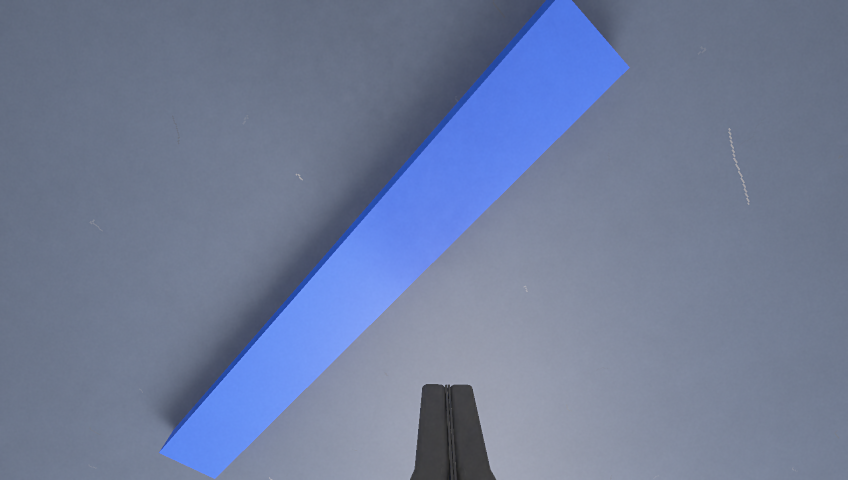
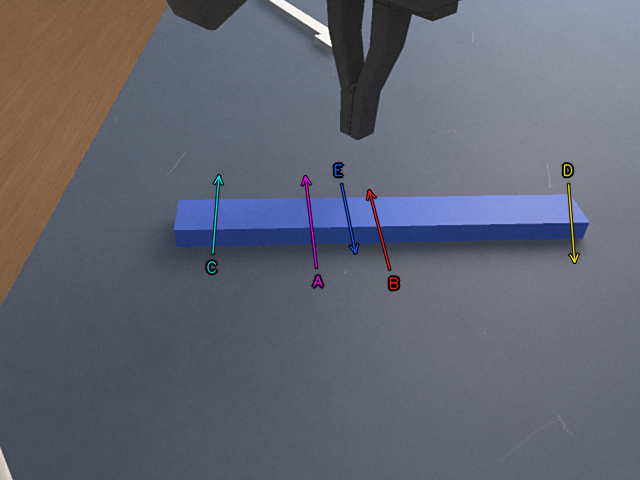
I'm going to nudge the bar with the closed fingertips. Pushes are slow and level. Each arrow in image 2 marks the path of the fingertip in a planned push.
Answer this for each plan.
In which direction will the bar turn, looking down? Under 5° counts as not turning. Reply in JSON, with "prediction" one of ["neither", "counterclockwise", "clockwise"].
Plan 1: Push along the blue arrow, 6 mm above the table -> {"prediction": "counterclockwise"}
